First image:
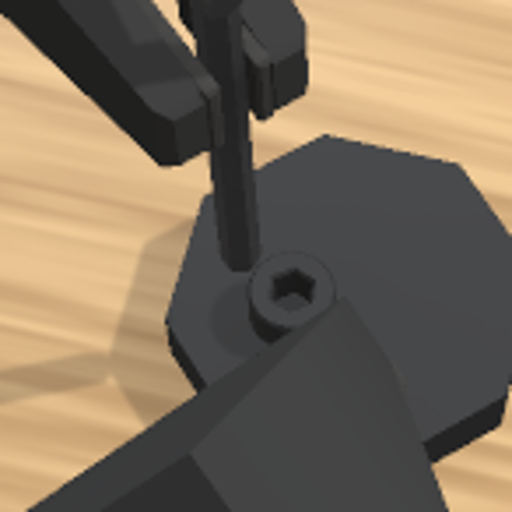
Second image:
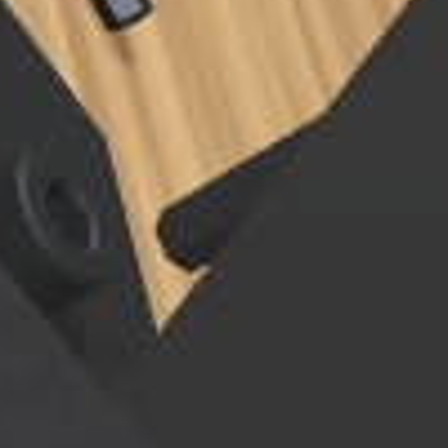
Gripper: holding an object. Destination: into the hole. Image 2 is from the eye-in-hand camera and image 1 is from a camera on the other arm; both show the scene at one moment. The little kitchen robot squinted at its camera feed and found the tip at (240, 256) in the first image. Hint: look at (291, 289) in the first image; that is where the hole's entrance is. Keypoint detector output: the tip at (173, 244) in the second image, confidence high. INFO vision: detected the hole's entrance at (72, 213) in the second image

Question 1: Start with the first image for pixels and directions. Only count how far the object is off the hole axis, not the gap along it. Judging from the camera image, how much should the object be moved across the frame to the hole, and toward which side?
5.9 mm toward the right
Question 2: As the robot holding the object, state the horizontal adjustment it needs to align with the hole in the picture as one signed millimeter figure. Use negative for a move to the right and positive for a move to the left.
-5.9 mm
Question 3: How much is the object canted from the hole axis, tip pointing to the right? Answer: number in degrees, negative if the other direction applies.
0
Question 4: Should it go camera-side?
Yes.
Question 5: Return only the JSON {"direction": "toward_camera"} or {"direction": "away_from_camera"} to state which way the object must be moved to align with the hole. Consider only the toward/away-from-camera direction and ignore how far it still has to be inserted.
{"direction": "toward_camera"}
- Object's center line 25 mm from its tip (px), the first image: (229, 149)
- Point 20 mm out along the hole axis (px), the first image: (287, 208)
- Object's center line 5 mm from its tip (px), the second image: (232, 208)
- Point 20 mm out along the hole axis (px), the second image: (304, 71)
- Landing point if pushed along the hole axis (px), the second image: (95, 290)
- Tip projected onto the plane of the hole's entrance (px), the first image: (243, 282)
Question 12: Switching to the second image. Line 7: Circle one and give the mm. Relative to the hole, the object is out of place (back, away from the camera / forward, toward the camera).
Forward, toward the camera, 2.7 mm
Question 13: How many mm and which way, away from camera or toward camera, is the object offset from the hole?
2.7 mm toward the camera.
